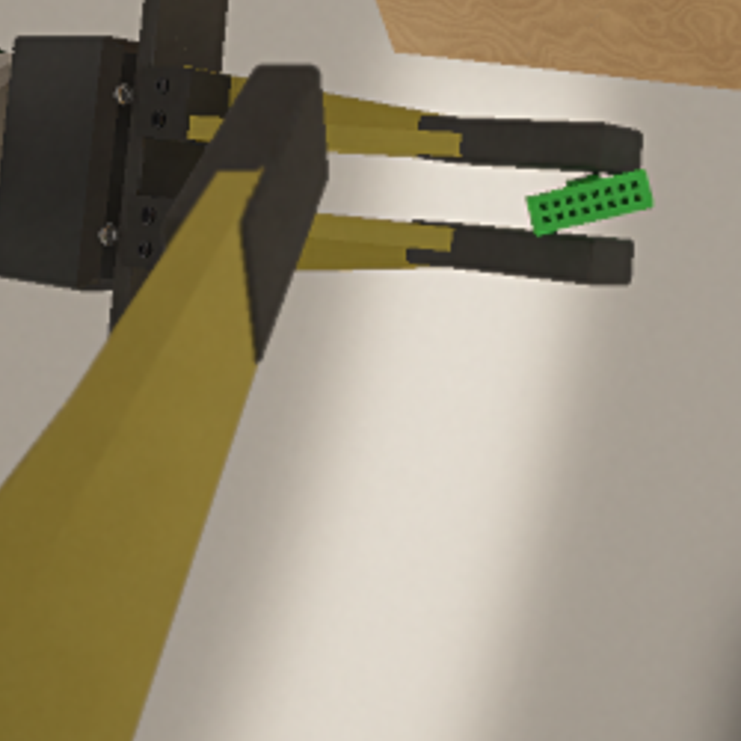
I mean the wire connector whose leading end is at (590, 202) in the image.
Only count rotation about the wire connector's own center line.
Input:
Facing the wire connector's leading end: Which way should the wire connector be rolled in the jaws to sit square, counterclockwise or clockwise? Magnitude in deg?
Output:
Clockwise, 18.5°
